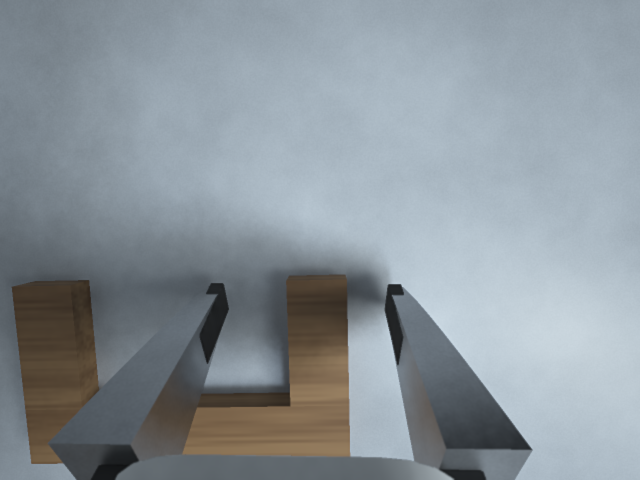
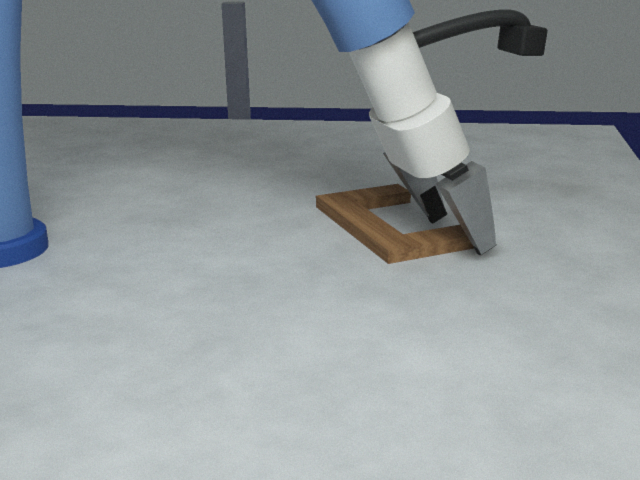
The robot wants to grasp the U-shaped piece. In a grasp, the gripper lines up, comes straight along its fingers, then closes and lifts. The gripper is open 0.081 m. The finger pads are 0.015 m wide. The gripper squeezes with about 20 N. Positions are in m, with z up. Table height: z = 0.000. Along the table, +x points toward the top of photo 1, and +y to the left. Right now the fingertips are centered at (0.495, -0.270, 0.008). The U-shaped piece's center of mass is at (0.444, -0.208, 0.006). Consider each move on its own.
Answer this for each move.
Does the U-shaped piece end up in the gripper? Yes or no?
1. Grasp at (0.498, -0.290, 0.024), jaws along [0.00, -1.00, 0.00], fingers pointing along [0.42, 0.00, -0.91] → No
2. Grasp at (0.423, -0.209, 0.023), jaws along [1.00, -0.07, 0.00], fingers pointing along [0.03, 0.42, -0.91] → No
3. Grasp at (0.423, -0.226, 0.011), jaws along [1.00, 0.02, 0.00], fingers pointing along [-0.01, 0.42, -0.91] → Yes
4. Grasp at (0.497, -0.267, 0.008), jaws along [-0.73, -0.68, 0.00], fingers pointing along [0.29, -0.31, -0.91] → No
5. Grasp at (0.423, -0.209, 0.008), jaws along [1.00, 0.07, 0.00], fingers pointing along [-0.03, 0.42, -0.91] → Yes
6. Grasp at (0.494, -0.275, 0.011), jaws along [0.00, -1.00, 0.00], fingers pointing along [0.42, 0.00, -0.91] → Yes
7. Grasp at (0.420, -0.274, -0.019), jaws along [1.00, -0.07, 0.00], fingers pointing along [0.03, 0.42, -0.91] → No
